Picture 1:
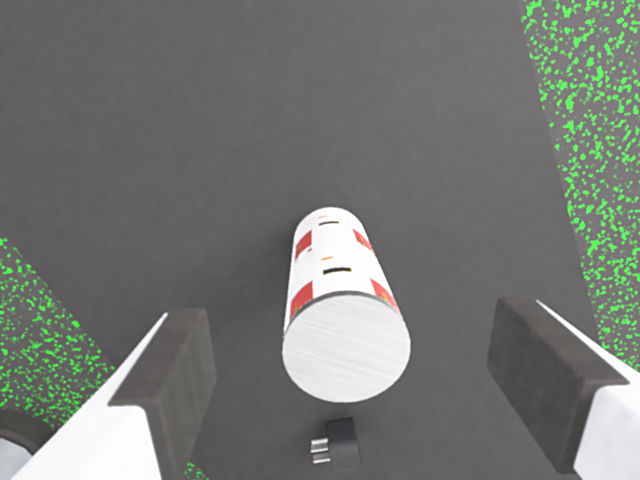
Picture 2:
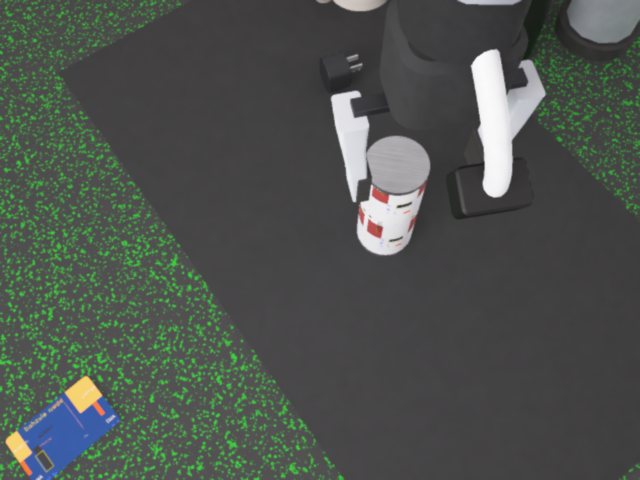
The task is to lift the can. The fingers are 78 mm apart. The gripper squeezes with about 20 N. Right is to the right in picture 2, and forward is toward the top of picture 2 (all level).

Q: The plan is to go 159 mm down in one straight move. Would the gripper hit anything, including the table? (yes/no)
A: yes
